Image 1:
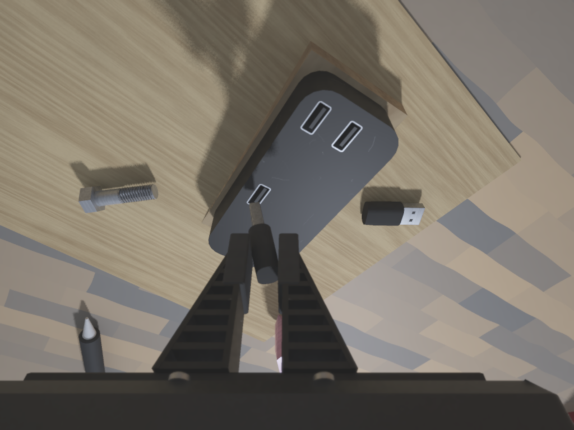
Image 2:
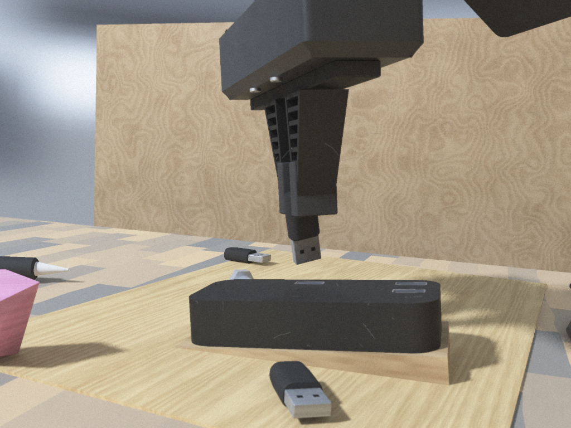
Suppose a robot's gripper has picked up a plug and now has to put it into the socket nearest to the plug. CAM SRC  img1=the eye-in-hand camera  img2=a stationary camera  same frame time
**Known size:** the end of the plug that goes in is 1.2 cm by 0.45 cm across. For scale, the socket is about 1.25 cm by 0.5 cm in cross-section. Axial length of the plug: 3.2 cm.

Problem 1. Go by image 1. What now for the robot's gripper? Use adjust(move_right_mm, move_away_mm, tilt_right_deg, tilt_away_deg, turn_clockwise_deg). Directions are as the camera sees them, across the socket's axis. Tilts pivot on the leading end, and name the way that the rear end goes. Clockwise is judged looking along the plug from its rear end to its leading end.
adjust(0.9, -0.3, -13, -7, 32)
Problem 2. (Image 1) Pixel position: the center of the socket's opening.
[258, 196]
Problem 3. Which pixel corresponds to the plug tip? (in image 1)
[255, 211]
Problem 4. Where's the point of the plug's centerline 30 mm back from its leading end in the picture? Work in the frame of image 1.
[267, 271]
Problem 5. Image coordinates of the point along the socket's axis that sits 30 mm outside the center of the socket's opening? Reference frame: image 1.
[253, 244]
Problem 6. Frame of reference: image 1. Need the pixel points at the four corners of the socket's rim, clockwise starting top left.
[260, 184], [270, 189], [256, 207], [247, 202]
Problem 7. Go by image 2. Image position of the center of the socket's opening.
[309, 283]
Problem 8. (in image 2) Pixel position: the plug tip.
[307, 260]
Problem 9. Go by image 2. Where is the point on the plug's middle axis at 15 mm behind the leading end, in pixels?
[303, 229]
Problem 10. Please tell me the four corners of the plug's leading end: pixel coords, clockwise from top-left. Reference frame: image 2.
[293, 261], [318, 255], [321, 258], [296, 265]
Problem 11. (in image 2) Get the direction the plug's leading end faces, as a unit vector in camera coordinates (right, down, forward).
[0.13, 0.94, 0.33]
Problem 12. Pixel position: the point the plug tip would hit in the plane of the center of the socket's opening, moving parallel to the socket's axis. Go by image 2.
[308, 282]
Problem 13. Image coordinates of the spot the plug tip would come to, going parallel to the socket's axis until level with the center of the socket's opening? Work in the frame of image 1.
[256, 196]
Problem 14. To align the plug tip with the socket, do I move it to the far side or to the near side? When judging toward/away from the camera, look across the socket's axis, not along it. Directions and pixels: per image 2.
Near side
